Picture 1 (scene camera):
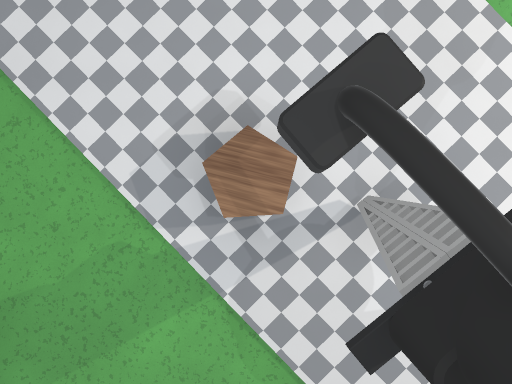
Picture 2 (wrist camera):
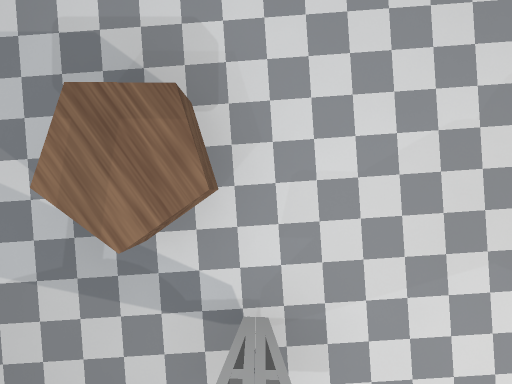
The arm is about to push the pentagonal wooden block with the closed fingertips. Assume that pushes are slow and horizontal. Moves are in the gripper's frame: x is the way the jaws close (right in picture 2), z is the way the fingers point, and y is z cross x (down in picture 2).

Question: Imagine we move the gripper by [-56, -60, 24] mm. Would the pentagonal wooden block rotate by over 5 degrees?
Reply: Yes.
